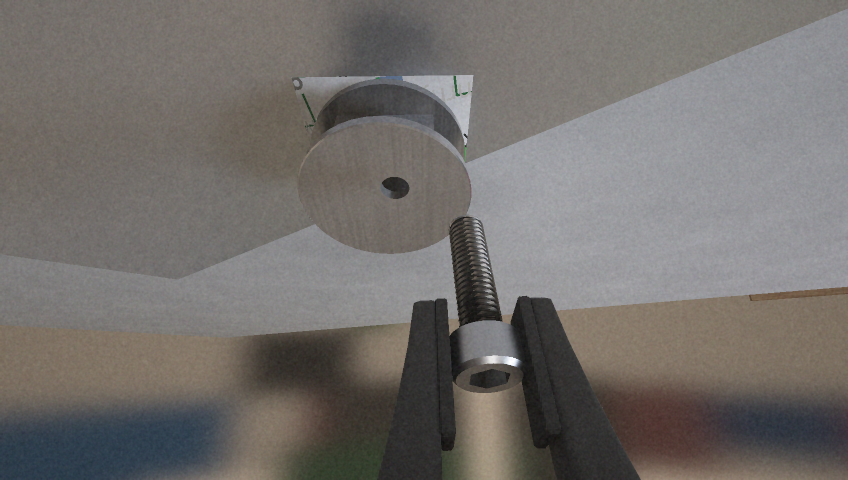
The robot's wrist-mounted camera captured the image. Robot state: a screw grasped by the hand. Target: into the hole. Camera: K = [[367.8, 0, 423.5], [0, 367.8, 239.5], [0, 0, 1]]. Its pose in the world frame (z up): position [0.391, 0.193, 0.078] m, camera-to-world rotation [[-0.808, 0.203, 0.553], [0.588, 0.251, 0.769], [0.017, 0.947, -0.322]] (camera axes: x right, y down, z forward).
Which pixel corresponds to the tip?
(465, 226)
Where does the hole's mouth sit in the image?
(394, 188)
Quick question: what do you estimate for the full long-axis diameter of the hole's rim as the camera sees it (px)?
29 px
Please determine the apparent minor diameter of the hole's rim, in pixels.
22 px
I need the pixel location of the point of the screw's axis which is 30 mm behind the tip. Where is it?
(484, 345)
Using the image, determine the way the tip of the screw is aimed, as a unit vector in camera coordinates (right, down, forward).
[-0.03, -0.71, 0.71]
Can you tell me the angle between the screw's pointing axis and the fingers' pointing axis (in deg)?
4°
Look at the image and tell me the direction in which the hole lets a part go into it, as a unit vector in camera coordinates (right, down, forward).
[-0.02, -0.75, 0.66]
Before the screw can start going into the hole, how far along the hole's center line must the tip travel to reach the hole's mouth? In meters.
0.0224 m
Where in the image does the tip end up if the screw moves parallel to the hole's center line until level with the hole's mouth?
(458, 166)
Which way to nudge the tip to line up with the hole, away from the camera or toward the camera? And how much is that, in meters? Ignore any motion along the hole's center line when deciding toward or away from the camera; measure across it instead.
away, 0.0069 m
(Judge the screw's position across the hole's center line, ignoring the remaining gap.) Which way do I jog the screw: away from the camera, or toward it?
away
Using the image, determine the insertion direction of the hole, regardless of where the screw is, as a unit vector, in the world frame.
[0.23, 0.31, -0.92]
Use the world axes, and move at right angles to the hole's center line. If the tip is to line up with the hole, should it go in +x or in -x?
+x
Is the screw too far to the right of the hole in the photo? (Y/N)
Y
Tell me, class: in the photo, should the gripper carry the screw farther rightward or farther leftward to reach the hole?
It should carry it farther leftward.
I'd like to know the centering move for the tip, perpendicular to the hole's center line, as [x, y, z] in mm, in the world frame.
[18.1, -4.9, 2.8]
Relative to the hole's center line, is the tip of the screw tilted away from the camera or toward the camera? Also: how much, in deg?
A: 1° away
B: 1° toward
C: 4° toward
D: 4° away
D
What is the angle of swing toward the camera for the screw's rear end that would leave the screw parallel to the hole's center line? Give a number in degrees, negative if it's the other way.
-4
